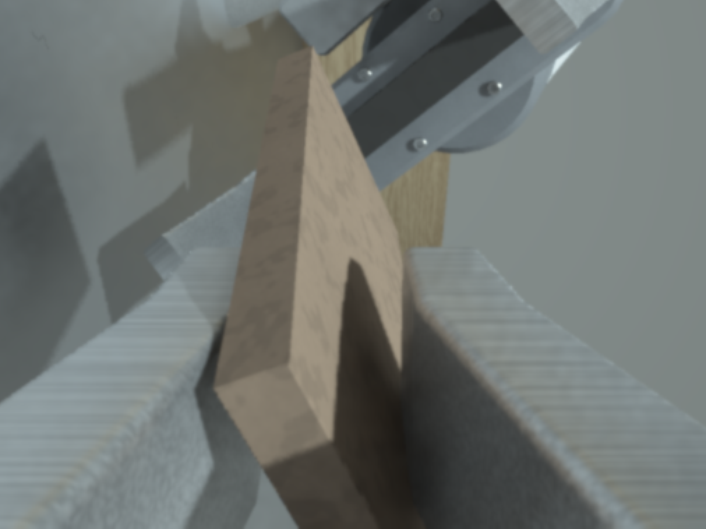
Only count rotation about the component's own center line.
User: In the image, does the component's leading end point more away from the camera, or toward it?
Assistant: away
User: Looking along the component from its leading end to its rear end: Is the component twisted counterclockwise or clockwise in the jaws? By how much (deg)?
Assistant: 23° clockwise
